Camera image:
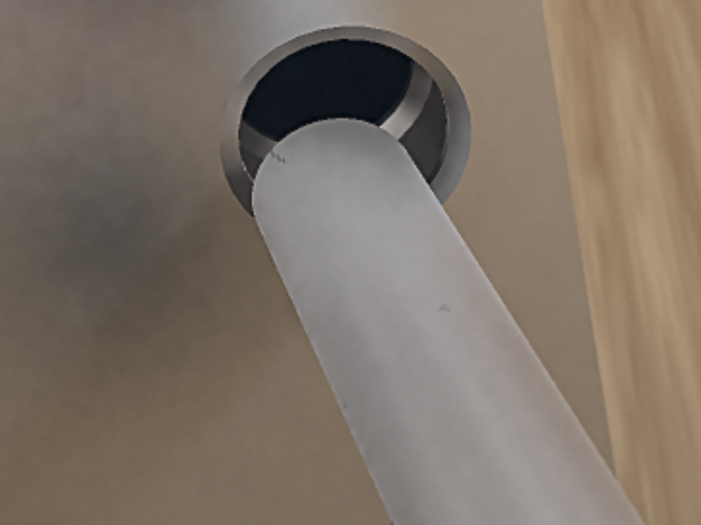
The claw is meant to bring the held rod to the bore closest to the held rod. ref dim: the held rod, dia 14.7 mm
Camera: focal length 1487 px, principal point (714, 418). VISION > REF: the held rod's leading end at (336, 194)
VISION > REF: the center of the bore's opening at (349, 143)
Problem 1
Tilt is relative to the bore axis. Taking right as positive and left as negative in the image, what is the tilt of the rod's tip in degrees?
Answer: -4.7°
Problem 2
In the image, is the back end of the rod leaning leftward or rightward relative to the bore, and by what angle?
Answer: Rightward, 4.7°
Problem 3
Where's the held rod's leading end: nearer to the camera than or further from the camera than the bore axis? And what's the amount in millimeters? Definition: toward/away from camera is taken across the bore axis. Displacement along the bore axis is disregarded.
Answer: further, 2.7 mm
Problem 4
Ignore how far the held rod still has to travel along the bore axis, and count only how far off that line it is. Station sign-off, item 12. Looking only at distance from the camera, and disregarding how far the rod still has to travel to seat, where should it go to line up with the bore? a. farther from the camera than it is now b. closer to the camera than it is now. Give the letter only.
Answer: b
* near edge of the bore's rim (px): (315, 50)
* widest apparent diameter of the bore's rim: 213 px
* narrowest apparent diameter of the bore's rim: 186 px
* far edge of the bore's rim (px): (380, 227)
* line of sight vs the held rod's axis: 31.7°
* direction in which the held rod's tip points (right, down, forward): [-0.43, -0.58, 0.69]
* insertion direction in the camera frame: [-0.36, -0.61, 0.71]
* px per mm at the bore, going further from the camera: 10.0
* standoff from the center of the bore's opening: 3.0 mm
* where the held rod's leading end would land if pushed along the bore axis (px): (330, 177)
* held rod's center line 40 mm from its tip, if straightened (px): (438, 481)
